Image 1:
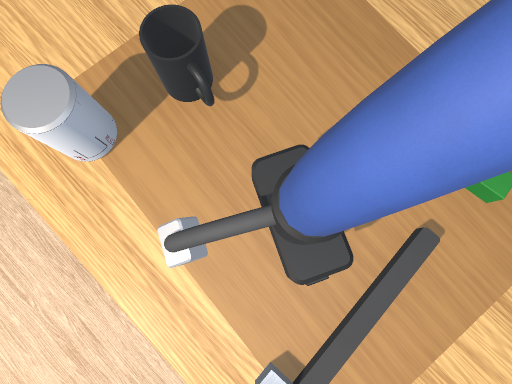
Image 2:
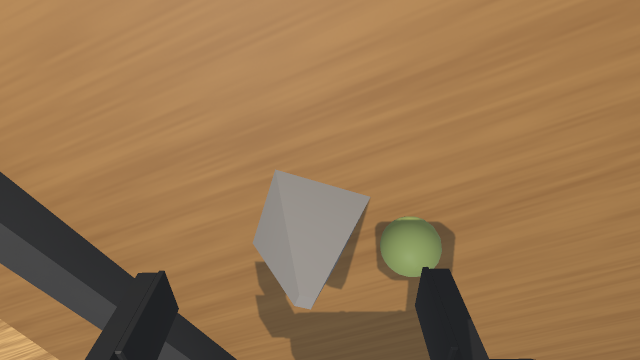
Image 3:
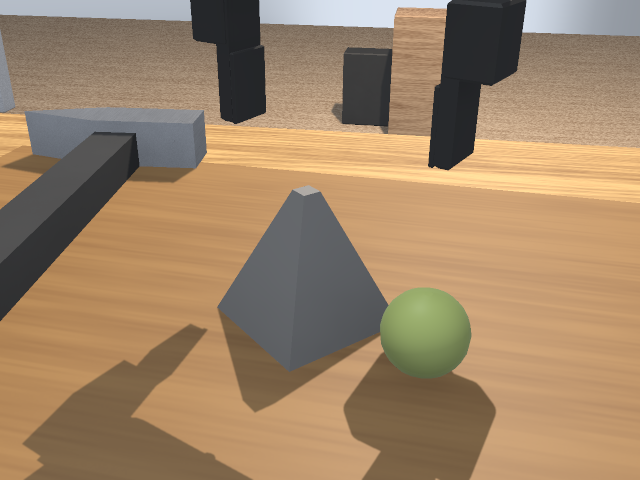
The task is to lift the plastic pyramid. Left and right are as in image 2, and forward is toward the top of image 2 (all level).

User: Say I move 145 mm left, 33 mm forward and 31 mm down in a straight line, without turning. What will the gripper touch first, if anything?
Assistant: Nothing
